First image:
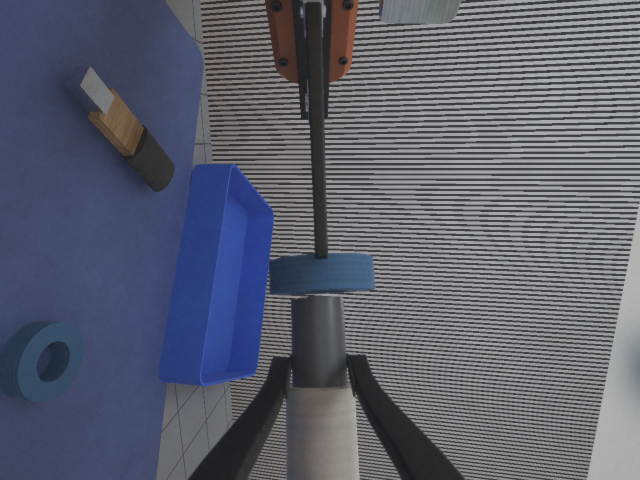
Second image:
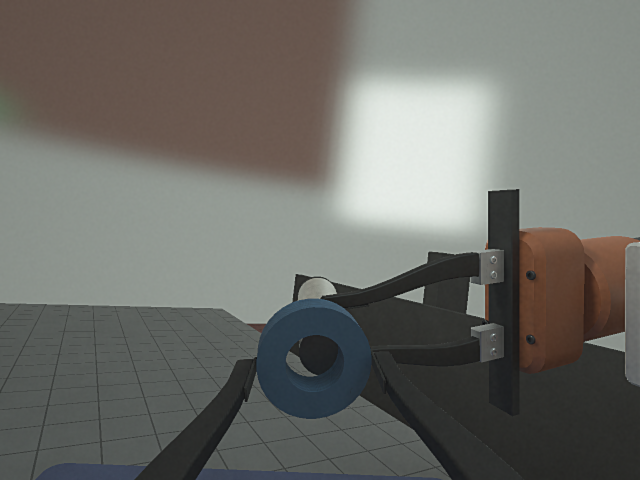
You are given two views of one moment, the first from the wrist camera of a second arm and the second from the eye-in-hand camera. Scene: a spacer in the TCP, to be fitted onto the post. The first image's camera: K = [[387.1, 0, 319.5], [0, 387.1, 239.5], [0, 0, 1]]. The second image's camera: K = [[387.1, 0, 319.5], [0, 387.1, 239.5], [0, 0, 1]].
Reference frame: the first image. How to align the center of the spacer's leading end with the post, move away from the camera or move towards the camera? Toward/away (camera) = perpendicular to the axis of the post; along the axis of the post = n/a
towards
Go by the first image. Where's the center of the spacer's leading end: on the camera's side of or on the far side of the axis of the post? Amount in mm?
far side, 4.9 mm
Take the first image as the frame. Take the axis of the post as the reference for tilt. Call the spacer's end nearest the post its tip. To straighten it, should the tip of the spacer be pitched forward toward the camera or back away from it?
The tip should be pitched forward toward the camera.
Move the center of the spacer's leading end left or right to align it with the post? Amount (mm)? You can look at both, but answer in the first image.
left, 2.1 mm
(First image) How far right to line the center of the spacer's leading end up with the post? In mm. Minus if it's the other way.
-2.1
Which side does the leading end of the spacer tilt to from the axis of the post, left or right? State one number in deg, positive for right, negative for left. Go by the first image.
0.9
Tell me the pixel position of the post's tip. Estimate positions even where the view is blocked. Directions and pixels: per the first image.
(317, 299)
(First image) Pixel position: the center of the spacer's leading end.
(322, 292)
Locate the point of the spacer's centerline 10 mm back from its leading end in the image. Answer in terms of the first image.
(321, 266)
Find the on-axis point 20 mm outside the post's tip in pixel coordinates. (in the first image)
(315, 248)
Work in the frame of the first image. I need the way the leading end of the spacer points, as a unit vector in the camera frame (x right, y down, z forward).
[0.05, 0.98, -0.17]
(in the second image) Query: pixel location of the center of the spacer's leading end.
(311, 350)
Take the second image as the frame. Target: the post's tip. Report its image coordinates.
(323, 351)
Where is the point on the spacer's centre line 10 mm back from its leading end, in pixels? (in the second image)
(314, 360)
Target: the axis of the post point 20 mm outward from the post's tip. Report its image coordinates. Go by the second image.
(326, 373)
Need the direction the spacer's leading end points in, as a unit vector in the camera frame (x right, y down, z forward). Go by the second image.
[-0.12, -0.10, 0.99]
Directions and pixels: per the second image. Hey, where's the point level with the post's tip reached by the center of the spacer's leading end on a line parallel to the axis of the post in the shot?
(311, 347)
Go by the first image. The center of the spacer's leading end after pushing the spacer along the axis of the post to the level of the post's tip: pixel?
(322, 300)
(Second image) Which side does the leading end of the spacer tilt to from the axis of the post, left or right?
left
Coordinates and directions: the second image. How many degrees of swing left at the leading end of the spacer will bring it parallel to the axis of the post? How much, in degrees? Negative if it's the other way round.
-5.1
